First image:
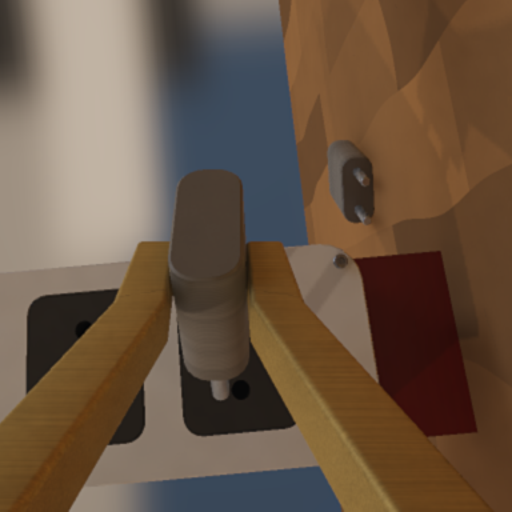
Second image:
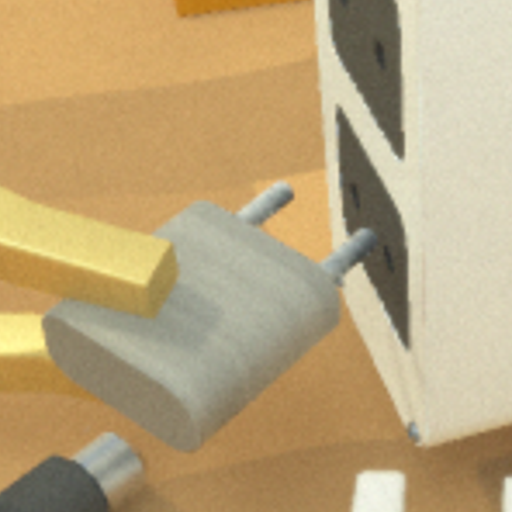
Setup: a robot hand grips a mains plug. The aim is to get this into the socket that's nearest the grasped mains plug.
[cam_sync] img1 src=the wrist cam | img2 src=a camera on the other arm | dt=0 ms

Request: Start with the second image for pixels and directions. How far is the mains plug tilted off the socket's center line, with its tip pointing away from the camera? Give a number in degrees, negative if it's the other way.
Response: 27
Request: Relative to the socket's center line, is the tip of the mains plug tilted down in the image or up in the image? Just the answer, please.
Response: Up
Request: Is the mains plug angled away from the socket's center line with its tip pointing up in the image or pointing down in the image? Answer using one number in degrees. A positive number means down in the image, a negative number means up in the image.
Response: -21
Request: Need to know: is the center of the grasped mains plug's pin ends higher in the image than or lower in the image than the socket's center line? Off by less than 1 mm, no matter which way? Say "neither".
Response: Higher
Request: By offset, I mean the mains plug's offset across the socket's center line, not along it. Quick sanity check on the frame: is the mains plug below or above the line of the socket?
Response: Above
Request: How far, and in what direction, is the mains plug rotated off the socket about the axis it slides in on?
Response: 5 degrees clockwise
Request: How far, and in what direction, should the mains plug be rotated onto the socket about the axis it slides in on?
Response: 5 degrees counterclockwise
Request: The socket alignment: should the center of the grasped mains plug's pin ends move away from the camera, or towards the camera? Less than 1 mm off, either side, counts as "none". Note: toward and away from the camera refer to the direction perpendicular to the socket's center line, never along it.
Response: Away
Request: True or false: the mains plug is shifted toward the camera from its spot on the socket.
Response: True
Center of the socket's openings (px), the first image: (237, 352)
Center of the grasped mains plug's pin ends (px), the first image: (222, 359)
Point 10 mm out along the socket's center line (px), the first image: (237, 351)
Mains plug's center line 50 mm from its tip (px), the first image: (207, 224)
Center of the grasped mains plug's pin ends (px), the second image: (327, 212)
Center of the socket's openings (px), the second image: (371, 227)
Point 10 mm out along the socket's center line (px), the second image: (318, 239)
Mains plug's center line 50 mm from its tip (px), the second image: (125, 376)
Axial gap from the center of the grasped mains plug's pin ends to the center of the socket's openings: 8 mm
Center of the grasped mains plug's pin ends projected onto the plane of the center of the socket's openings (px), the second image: (368, 203)
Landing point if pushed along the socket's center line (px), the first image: (222, 359)
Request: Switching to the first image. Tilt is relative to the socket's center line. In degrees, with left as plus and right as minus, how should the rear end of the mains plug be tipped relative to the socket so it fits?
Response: -3°
